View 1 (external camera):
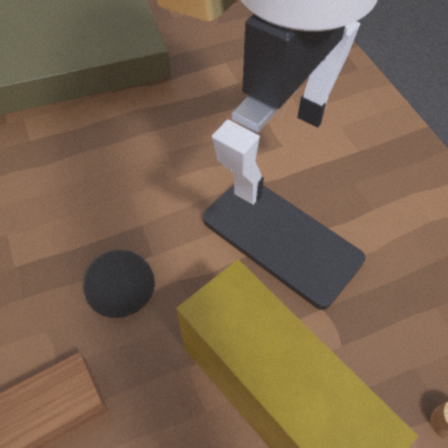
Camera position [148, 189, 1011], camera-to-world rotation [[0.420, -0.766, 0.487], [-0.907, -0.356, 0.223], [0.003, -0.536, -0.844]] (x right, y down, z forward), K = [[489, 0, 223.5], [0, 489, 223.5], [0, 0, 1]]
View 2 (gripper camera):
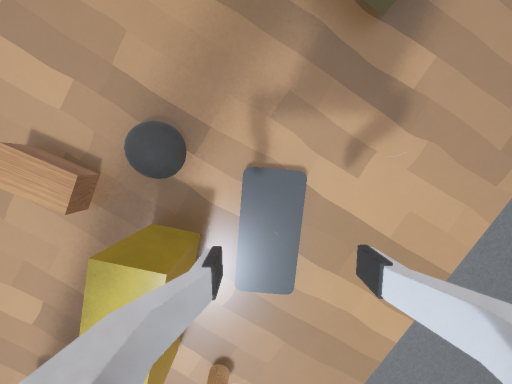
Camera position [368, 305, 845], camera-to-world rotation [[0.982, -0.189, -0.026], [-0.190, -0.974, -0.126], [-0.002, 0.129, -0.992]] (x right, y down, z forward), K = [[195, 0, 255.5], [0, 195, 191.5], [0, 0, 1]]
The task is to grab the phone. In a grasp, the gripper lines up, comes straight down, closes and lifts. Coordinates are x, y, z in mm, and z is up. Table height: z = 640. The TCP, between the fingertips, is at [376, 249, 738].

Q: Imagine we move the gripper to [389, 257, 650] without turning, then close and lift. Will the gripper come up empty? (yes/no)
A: yes

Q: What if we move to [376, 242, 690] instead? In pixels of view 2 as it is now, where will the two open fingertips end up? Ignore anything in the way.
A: [234, 241] and [327, 240]

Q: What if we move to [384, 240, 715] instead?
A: [241, 255] and [351, 253]

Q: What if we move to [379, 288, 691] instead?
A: [225, 185] and [323, 184]

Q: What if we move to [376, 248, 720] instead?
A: [227, 249] and [342, 248]

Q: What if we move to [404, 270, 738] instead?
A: [262, 217] and [400, 216]

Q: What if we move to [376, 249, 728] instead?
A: [225, 253] and [348, 252]

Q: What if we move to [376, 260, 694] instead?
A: [229, 221] and [326, 220]
